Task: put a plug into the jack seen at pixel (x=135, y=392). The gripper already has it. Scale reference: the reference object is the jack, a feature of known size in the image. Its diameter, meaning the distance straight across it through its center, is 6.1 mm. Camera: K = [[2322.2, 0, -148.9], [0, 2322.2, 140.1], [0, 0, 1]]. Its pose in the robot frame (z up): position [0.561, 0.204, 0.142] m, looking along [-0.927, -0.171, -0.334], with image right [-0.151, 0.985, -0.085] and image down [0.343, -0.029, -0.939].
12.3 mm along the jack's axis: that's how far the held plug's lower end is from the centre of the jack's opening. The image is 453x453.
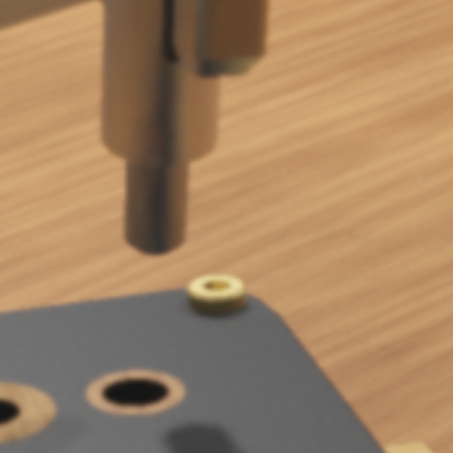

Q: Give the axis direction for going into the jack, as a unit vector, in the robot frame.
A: [0.00, 0.00, -1.00]
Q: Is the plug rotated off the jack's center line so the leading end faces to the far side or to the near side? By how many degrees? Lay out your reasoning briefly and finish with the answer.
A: If it were straight, the plug would be seen about 67° from end-on
It's seen about 57° from end-on
Its rear end leans 67 - 57 = 10° to the near side, so its leading end points to the far side
Answer: 10° to the far side
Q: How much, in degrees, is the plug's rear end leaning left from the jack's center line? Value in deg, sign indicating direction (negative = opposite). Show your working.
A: Leading end at [154, 244]
10 mm back along its center line: [158, 146]
If it were straight, that would be at [149, 136]
The difference has a component of 8.3 px right
At about 11.75 px/mm, that's 8.3 / 11.75 = 0.7 mm
Its rear end leans asin(0.7 / 10) = 4° that way, so its leading end points left
Answer: -4
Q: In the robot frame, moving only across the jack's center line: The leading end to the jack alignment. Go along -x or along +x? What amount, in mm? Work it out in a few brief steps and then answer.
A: Move right ≈ -2.3 mm, along [-0.05, 1.00, 0.00]
Move to the far side ≈ -4.2 mm, along [-1.00, -0.05, 0.00]
x: -2.3 × -0.05 + -4.2 × -1.0 = 4.3 mm
Answer: 4.3 mm +x
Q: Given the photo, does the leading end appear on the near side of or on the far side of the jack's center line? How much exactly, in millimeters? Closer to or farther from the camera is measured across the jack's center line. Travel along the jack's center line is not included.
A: 4.2 mm to the far side
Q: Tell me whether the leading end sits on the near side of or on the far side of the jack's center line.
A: far side
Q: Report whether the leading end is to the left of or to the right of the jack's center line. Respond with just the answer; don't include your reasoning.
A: right
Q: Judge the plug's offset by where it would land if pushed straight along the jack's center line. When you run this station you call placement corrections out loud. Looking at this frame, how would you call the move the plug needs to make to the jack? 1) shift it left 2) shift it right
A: 1
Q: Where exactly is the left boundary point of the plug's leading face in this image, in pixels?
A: [132, 243]
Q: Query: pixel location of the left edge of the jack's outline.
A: [100, 393]
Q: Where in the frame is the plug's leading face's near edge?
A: [154, 256]
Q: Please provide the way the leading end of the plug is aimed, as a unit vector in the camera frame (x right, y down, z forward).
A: [0.03, 0.86, 0.51]
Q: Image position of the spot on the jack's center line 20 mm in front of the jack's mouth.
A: [124, 180]
